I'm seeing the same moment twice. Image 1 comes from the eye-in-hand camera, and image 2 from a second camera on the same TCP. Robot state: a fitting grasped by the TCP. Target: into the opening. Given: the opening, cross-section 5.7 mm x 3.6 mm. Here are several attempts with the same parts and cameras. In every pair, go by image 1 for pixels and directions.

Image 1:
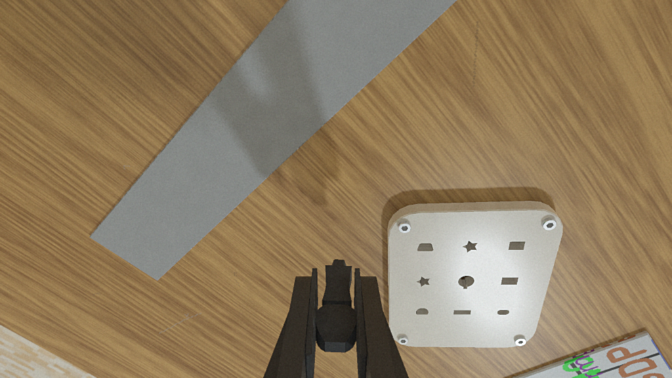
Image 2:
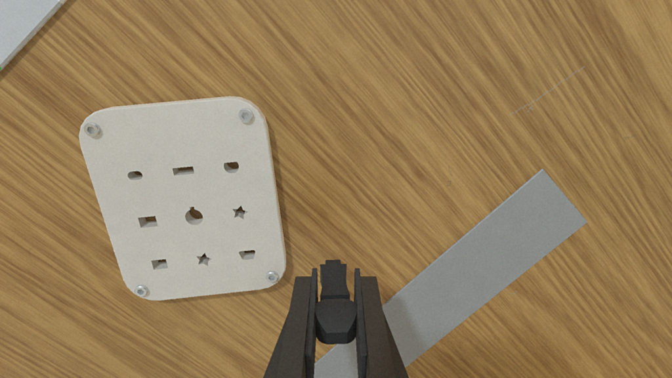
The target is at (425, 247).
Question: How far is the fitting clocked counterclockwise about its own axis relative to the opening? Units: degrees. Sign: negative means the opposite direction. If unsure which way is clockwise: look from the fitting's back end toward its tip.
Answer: -4
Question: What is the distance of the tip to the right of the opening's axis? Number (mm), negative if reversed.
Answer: -29
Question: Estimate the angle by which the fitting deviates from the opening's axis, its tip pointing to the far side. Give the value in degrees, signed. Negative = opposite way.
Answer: +2
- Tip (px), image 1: (339, 262)

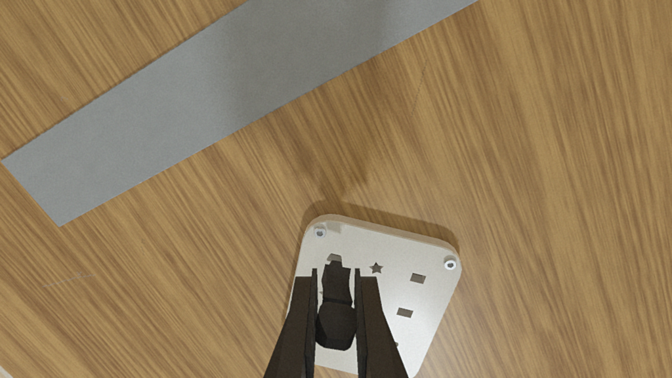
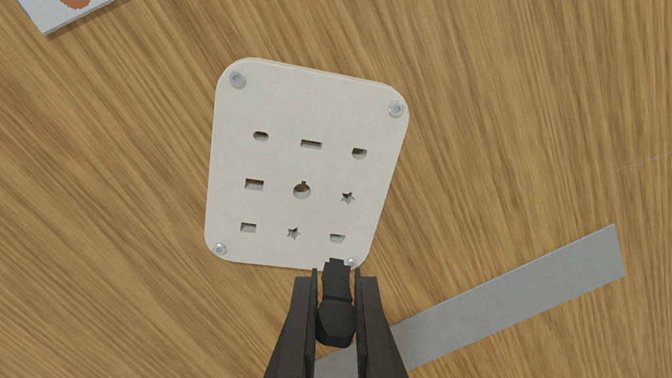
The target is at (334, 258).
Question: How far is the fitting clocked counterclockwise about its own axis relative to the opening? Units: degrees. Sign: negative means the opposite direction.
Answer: 0
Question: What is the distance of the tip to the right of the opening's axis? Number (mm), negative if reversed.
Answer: +1
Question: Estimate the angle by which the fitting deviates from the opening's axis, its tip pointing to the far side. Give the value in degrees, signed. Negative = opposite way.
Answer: -1
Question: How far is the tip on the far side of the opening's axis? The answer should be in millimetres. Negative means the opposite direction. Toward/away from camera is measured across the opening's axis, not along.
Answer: -4
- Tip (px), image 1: (336, 264)

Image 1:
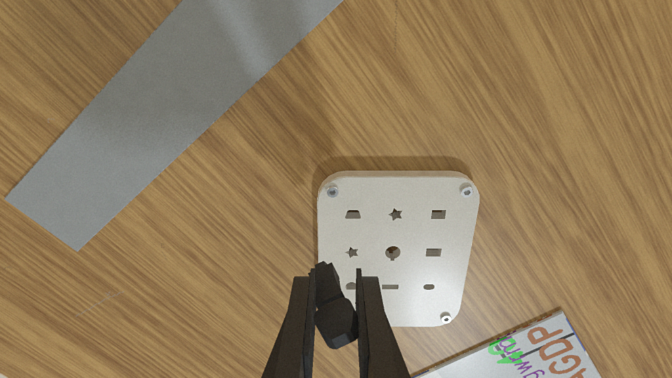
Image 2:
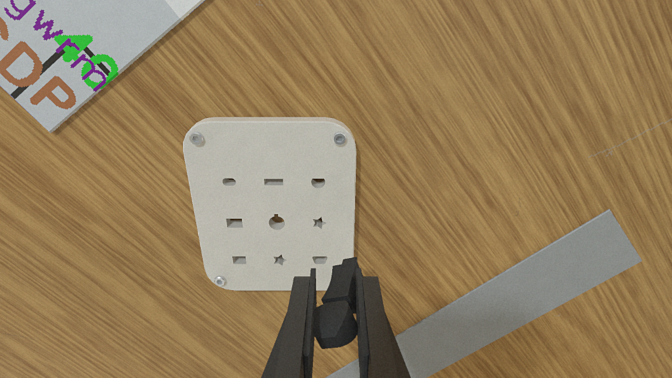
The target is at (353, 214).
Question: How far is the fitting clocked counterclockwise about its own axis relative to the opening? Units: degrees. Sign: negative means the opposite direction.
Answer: +21
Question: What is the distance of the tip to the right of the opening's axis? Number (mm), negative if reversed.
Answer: -11
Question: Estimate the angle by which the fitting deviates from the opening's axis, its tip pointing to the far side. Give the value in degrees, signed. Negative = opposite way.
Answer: +2
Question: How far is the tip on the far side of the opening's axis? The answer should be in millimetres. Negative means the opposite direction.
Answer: +11
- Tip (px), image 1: (320, 265)

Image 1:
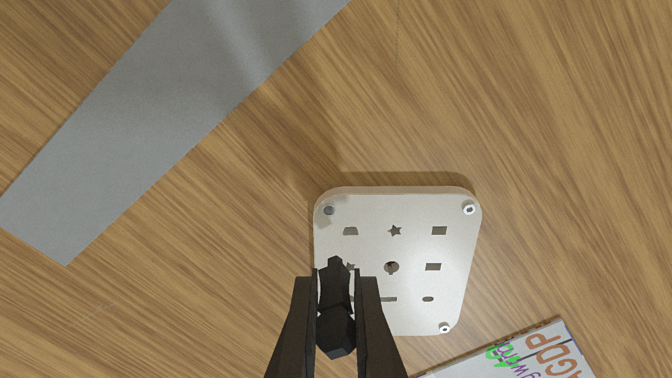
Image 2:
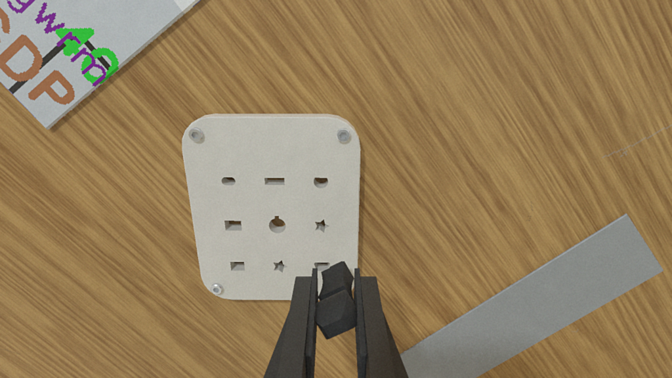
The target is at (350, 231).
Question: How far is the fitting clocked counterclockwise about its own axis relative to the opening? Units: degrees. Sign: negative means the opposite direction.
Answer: +28
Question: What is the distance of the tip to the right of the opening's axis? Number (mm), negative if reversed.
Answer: -6
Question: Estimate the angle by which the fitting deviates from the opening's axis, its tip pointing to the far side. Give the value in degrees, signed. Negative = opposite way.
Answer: -6
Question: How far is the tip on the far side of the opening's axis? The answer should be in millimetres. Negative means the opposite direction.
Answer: +5
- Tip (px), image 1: (334, 259)

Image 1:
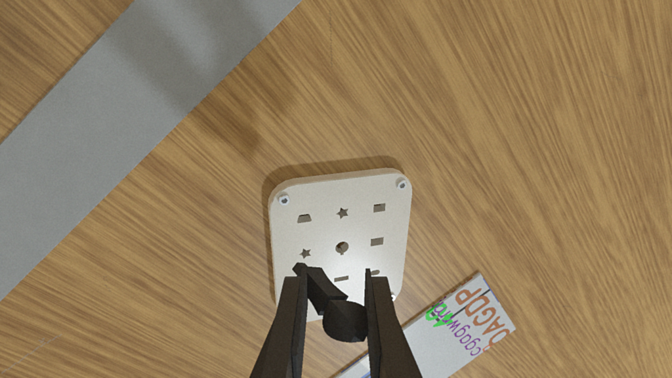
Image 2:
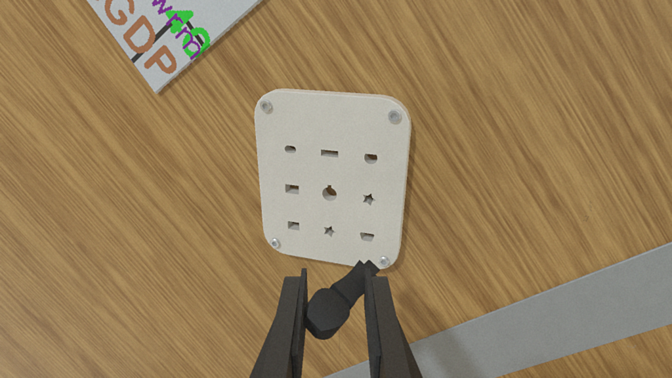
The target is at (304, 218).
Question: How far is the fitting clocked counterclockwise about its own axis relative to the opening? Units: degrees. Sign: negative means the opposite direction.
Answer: -29
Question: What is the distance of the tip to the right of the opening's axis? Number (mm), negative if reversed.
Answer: -7
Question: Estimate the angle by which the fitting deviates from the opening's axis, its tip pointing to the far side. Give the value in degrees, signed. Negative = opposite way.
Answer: -6
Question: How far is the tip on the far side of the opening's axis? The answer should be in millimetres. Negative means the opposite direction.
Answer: +2
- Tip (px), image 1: (299, 266)

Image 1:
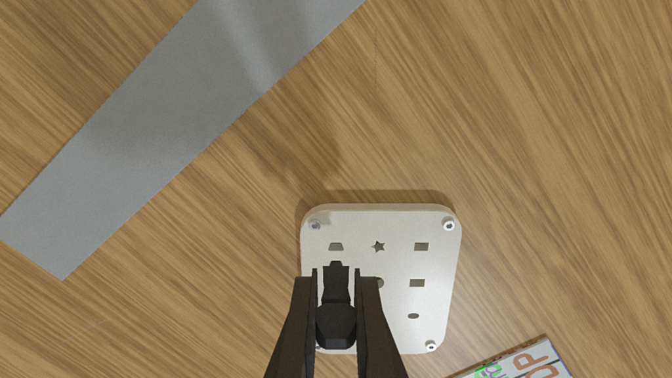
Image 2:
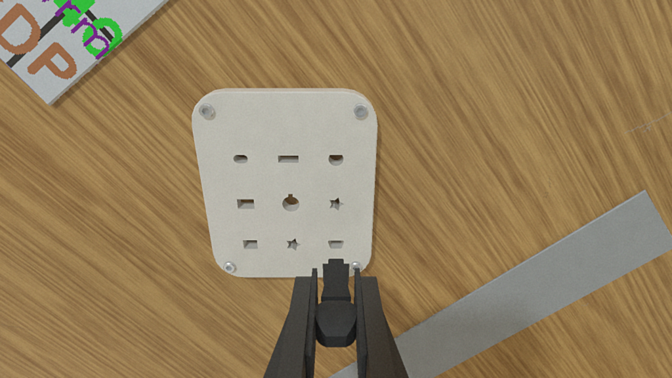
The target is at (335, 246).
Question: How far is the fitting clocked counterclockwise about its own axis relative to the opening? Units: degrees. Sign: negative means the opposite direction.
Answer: 0
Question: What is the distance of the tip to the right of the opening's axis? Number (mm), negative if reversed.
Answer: 0
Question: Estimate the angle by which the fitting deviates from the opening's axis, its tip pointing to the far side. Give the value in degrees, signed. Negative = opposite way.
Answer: 0
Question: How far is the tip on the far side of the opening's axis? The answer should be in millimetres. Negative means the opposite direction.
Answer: 0
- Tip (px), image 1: (335, 264)
